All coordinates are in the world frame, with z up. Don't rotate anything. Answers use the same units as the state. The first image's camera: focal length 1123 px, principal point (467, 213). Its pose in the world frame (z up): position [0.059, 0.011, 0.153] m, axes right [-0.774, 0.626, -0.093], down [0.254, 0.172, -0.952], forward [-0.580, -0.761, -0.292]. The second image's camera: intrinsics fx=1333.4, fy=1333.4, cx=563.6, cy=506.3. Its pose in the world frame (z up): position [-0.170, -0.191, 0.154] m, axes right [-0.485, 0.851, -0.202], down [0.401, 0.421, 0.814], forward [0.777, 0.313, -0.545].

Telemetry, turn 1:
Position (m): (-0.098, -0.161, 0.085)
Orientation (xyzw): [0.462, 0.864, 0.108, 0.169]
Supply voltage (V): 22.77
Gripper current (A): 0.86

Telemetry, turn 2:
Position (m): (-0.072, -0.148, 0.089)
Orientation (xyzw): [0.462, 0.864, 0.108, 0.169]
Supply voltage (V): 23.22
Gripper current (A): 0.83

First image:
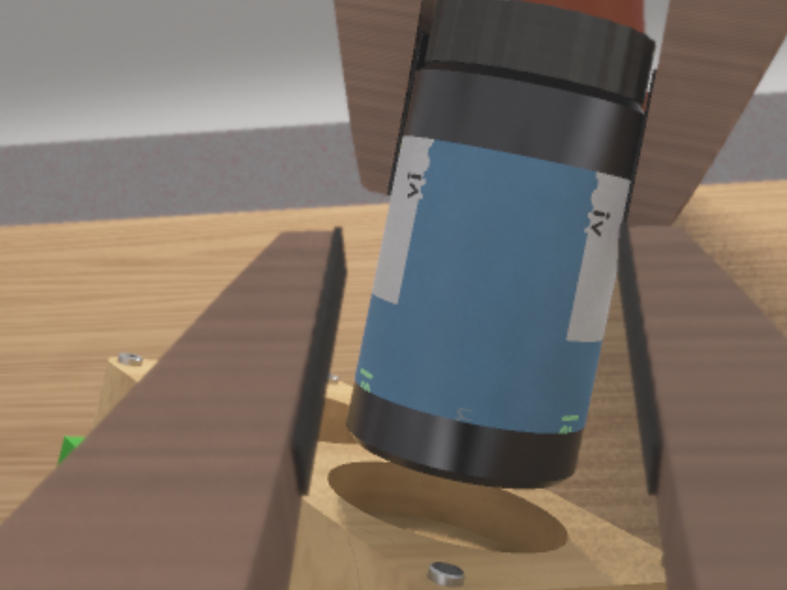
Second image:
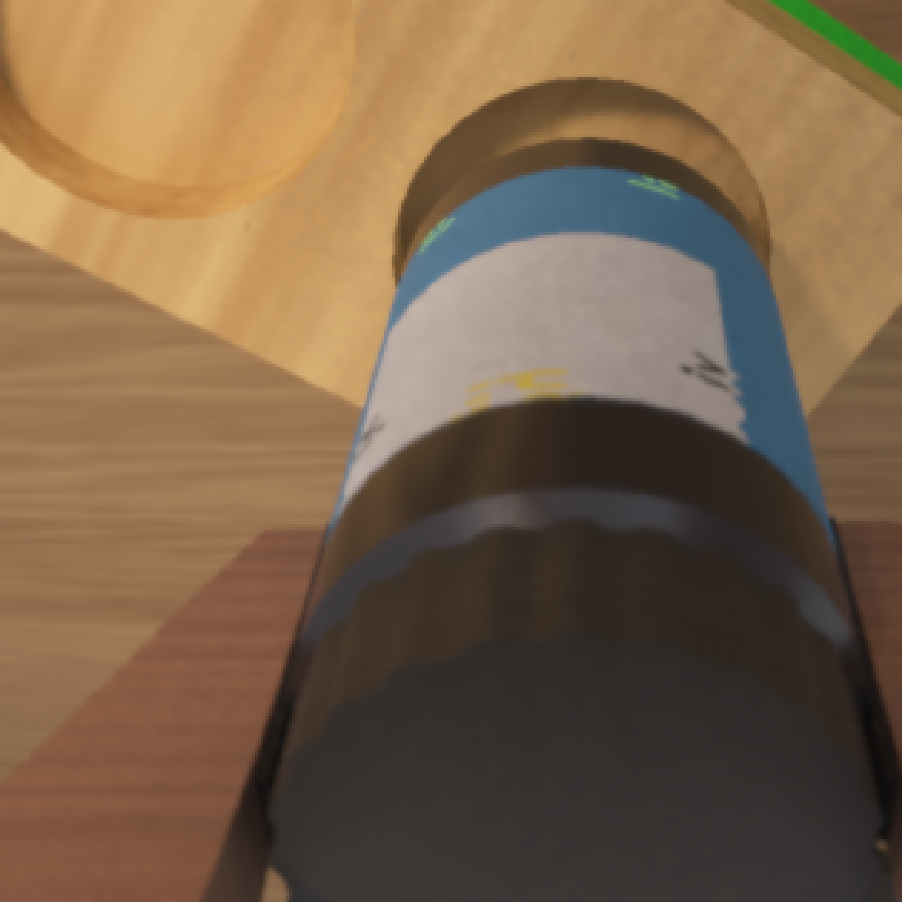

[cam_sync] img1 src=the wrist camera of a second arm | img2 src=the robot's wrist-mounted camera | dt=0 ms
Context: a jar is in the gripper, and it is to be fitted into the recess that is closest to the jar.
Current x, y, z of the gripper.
(-0.072, -0.148, 0.089)
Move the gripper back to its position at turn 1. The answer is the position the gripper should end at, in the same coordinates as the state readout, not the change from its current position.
(-0.098, -0.161, 0.085)
